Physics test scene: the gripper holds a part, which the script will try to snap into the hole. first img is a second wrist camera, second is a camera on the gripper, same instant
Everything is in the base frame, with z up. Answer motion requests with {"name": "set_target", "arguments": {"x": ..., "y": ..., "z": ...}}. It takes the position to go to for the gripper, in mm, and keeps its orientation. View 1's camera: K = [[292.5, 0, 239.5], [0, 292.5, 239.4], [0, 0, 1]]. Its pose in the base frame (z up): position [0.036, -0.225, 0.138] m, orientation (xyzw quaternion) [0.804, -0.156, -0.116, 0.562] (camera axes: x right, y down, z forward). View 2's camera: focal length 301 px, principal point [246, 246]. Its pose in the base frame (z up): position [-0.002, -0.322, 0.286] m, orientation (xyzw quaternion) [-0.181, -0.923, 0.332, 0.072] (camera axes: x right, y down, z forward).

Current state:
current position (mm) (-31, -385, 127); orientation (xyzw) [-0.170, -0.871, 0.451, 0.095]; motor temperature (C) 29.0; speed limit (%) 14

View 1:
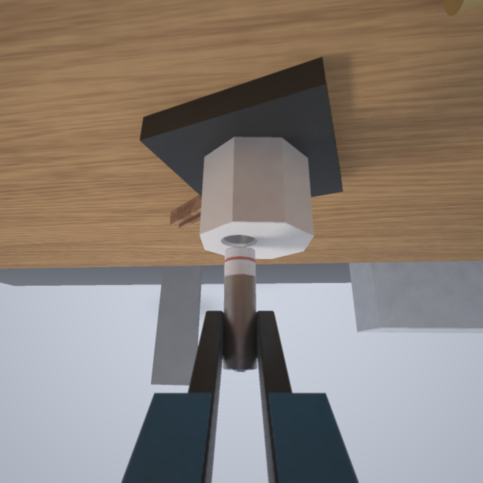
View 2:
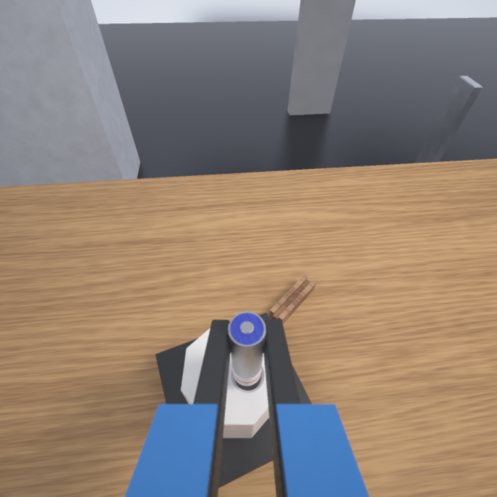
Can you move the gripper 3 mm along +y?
{"name": "set_target", "arguments": {"x": -31, "y": -382, "z": 127}}

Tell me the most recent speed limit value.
14%
